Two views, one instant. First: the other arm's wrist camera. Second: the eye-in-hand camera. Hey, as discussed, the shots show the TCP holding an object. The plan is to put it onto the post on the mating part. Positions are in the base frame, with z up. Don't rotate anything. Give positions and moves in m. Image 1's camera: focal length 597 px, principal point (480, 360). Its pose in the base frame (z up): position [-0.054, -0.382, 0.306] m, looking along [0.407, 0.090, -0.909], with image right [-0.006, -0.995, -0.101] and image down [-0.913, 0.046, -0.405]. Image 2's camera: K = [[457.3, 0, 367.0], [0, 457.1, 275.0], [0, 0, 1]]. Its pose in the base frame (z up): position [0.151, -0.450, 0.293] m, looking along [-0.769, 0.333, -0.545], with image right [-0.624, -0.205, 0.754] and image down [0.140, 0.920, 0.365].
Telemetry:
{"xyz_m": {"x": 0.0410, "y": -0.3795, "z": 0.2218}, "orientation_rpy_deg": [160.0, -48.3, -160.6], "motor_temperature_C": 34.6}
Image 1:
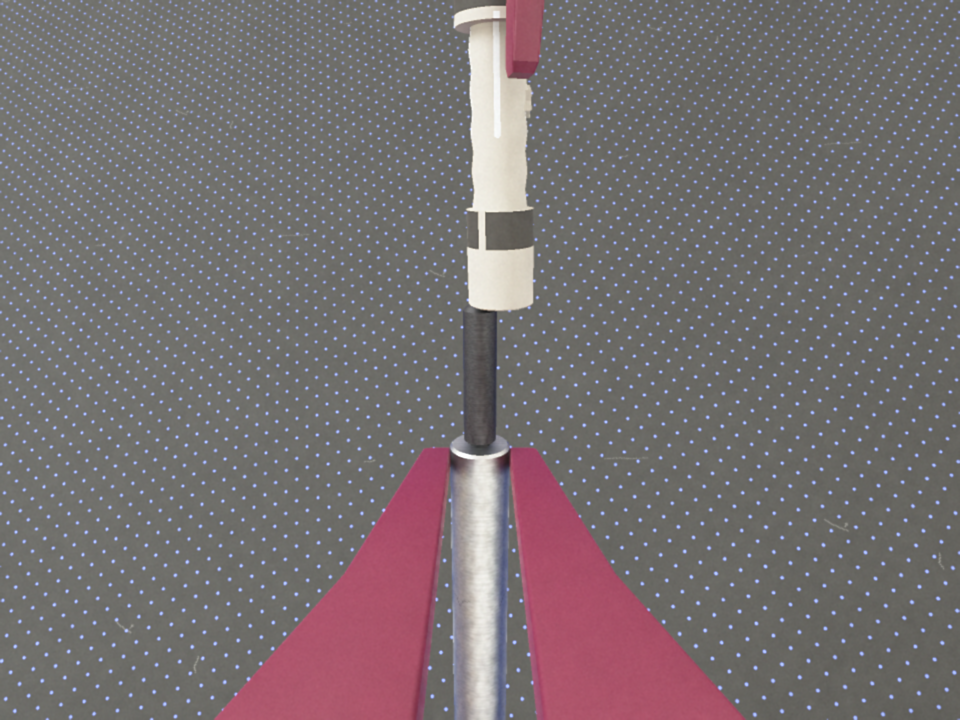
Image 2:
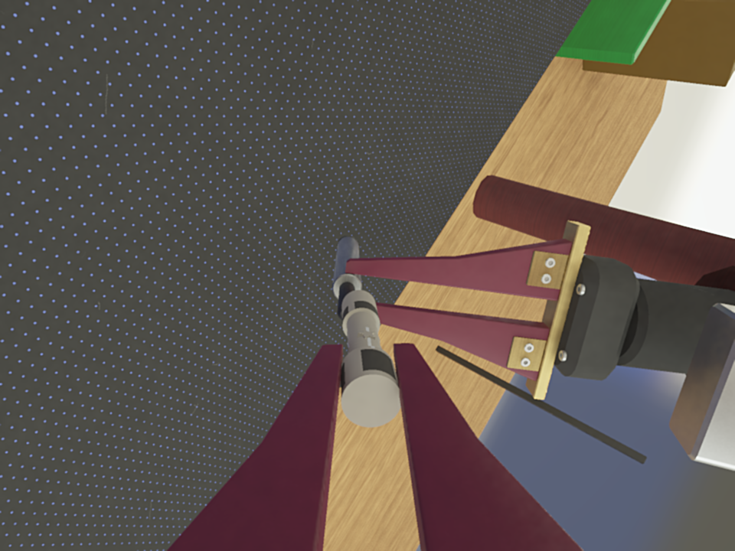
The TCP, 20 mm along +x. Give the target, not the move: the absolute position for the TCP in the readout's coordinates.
{"x": 0.0610, "y": -0.3795, "z": 0.2218}
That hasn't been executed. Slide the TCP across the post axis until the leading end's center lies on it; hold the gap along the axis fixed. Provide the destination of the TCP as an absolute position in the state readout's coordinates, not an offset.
{"x": 0.0440, "y": -0.3746, "z": 0.2189}
